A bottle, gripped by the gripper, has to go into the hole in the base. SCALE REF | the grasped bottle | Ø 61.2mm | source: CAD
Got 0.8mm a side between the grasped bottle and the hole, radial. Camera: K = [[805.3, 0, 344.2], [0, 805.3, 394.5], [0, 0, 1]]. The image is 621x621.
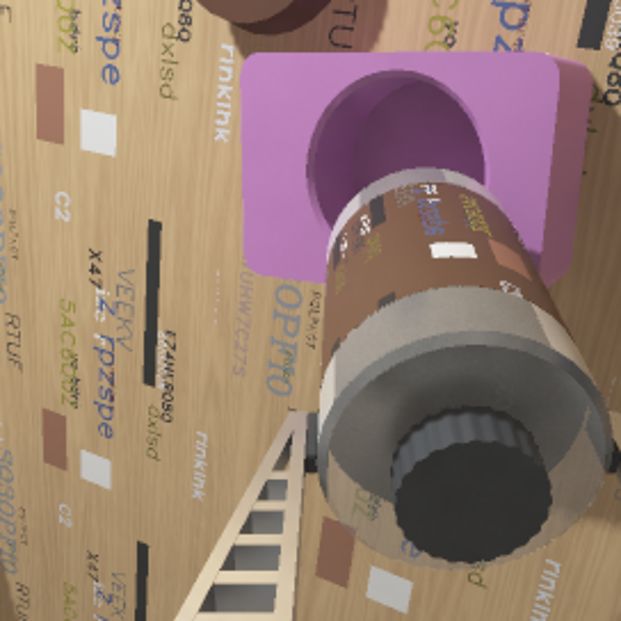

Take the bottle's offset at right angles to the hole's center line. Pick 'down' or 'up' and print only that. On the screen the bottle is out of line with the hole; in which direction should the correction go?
up

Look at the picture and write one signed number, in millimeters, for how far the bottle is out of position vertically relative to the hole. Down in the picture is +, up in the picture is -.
+28.6 mm

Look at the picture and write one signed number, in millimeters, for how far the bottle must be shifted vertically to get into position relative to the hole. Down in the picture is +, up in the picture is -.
-28.6 mm

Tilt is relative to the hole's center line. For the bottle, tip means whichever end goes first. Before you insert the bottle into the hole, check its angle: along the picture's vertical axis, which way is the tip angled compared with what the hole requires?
Up

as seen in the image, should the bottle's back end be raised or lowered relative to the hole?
it should be raised.

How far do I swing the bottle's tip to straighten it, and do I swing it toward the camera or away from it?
22°, toward the camera

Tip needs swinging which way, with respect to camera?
Toward the camera.

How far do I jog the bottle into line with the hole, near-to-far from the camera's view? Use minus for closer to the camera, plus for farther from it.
+7.8 mm
